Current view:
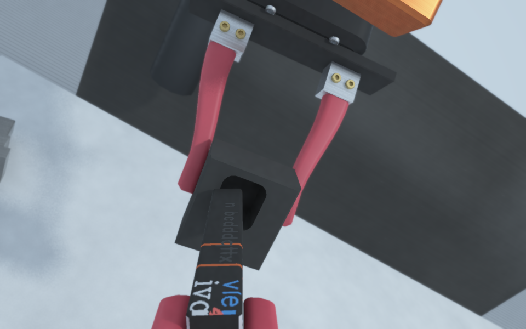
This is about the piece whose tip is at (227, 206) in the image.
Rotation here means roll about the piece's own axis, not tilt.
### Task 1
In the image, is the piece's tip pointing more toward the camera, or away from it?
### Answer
away

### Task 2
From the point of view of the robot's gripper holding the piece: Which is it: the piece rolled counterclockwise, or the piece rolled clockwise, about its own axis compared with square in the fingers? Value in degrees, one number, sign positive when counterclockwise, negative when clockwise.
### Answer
+4
